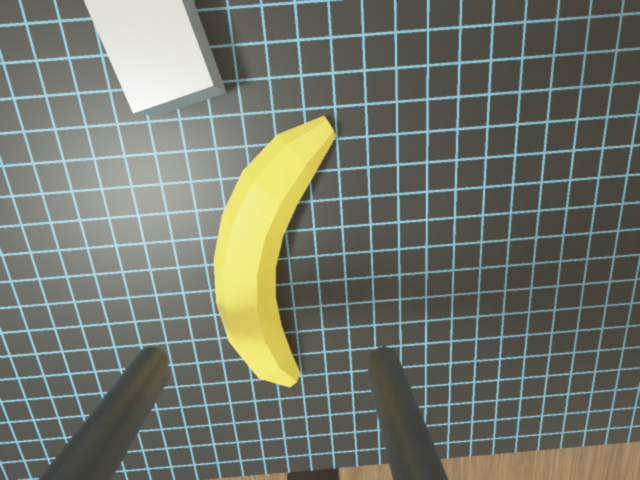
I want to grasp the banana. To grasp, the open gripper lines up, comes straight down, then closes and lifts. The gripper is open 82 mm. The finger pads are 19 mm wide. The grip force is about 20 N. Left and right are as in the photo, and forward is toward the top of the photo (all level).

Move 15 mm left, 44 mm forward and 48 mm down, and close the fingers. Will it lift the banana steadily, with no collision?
Yes
